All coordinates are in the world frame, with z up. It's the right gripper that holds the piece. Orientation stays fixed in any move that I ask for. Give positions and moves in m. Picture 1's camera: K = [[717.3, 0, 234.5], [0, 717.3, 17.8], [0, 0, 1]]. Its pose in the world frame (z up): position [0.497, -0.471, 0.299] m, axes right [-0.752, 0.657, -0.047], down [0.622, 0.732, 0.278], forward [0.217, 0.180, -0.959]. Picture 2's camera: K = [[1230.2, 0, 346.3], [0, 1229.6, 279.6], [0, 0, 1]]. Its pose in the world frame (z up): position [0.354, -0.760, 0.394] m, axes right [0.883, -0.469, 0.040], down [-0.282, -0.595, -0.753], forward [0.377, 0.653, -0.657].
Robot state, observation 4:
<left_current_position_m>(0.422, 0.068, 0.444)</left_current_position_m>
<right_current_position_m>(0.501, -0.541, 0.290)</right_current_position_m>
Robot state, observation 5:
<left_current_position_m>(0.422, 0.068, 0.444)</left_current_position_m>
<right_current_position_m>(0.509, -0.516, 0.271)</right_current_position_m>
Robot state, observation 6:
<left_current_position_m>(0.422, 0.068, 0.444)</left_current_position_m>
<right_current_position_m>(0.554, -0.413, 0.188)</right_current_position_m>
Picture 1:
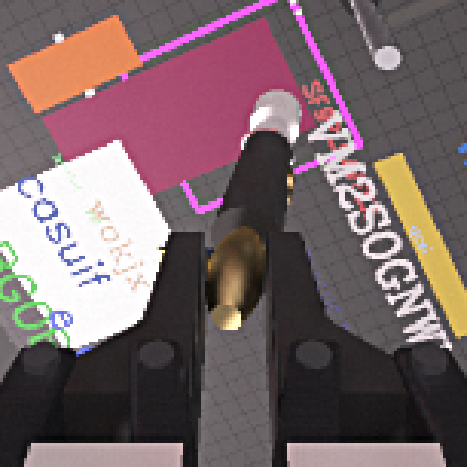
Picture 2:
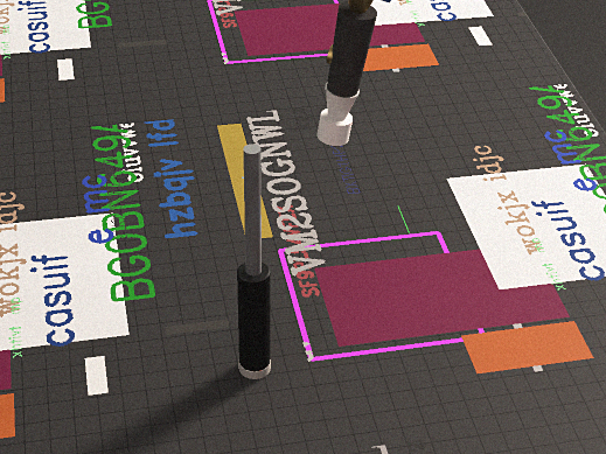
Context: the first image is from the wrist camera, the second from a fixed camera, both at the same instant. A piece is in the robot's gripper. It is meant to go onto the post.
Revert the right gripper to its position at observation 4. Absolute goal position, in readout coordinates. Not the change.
(0.501, -0.541, 0.290)

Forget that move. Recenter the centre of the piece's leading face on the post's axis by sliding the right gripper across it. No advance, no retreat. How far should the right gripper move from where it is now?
(-0.031, 0.007, 0.000)
